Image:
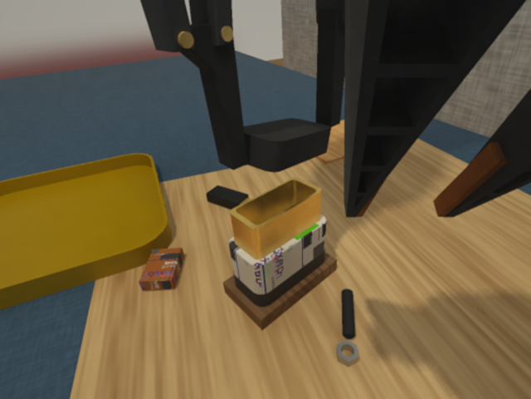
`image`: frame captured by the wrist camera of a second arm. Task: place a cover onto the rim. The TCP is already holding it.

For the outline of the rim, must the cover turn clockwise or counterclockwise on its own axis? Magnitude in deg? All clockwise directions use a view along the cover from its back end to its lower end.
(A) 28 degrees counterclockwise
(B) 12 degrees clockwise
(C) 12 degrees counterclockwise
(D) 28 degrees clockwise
B
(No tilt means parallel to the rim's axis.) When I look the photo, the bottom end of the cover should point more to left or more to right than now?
right
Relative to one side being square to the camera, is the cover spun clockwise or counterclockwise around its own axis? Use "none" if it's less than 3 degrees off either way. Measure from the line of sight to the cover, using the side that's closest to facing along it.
clockwise
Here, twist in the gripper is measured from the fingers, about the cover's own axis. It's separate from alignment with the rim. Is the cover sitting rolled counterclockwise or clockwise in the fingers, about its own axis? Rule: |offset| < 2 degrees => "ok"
counterclockwise
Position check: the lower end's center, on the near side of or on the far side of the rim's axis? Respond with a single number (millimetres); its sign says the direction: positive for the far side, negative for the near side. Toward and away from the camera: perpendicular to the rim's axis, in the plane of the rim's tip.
6.7
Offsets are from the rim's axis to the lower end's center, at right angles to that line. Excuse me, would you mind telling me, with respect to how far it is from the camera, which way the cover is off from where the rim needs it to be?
Too far from the camera
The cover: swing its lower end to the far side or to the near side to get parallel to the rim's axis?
far side
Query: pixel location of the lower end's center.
(283, 154)
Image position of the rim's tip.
(277, 200)
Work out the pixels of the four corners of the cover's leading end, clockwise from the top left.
(228, 158), (290, 140), (330, 151), (274, 174)
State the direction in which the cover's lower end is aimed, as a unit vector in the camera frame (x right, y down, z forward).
[-0.10, 0.90, 0.43]
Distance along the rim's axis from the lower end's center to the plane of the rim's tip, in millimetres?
22.5 mm
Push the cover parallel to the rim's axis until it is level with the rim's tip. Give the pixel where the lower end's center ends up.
(285, 192)
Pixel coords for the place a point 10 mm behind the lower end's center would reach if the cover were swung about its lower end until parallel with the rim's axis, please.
(282, 135)
